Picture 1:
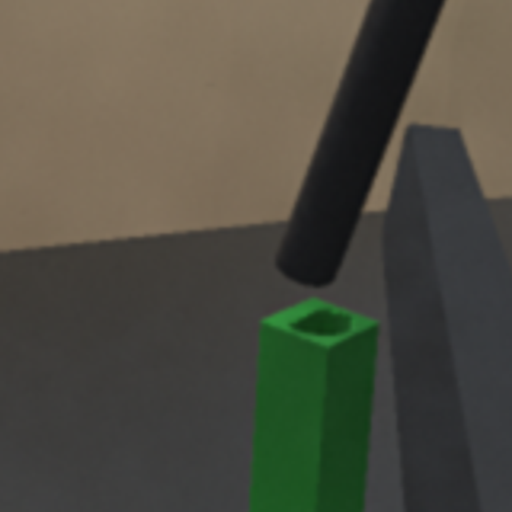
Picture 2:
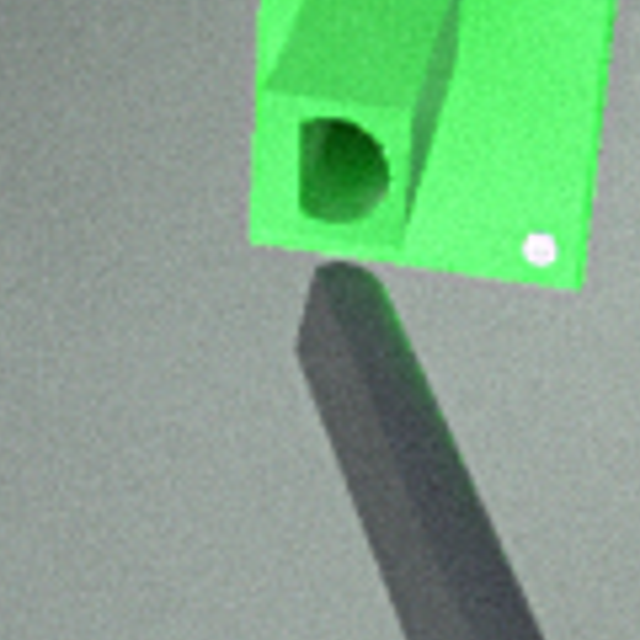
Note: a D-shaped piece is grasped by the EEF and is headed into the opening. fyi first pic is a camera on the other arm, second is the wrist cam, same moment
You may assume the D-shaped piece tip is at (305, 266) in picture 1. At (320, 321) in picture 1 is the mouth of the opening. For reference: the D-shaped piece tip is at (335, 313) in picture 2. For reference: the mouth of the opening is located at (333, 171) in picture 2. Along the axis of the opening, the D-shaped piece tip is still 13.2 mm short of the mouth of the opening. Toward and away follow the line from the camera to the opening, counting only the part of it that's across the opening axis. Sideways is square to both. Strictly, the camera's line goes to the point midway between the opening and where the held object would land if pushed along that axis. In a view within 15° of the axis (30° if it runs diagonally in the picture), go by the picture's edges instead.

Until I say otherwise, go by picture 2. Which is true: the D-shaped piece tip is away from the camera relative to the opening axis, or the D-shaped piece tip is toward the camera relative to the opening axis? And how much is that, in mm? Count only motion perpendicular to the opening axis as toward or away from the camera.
Away, 7.7 mm
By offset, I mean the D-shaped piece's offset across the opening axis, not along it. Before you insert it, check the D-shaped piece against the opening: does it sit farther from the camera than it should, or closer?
Farther
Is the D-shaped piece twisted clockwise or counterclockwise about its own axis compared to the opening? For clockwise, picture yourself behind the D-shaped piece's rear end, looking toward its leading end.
Clockwise
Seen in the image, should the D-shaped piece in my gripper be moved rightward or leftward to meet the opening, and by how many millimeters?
Leftward, 4.6 mm
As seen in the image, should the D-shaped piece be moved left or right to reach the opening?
Left
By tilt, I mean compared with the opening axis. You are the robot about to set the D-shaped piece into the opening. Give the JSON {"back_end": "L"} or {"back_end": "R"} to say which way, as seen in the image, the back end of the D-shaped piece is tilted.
{"back_end": "R"}
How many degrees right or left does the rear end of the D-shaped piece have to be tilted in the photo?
18.9° left.
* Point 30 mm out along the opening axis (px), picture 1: (332, 152)
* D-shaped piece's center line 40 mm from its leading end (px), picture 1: (384, 58)
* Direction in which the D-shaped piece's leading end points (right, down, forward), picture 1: [-0.30, 0.82, 0.49]
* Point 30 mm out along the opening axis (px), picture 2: (284, 300)
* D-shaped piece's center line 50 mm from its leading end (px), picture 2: (456, 603)
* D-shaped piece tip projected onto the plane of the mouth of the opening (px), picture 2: (354, 256)
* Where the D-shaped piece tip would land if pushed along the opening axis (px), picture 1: (300, 341)
